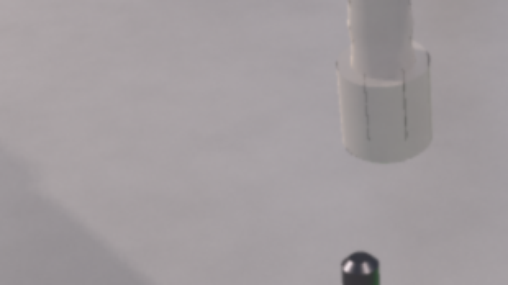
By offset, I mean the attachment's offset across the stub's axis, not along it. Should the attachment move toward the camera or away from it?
toward
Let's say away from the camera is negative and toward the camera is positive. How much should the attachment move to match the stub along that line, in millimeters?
+23 mm
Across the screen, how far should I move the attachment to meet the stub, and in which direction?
6 mm to the left
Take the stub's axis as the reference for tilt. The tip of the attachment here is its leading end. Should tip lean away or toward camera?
toward
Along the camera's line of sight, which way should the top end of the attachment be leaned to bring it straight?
Away from the camera
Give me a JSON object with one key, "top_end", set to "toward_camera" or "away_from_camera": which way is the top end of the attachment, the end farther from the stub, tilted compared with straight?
{"top_end": "toward_camera"}
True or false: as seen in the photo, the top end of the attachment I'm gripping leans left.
True
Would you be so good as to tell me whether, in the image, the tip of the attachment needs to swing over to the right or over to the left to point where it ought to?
It needs to swing 1.8° over to the left.
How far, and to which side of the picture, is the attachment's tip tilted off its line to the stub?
1.8° to the right
